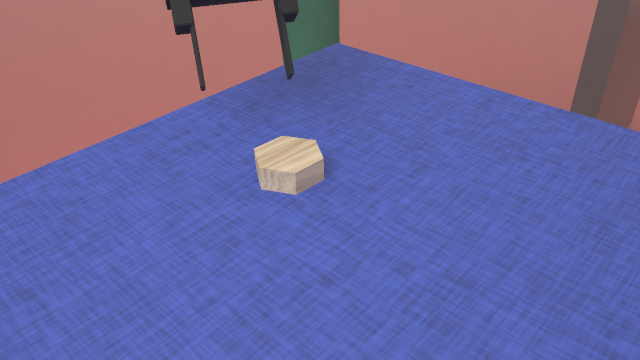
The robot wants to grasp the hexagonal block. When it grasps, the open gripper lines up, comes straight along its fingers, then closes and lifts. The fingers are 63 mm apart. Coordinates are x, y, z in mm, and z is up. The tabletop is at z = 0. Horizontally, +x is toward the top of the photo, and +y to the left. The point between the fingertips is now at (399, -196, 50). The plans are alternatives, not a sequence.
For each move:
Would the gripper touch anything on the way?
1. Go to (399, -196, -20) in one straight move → Yes
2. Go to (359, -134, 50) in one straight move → No
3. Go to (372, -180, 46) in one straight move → No
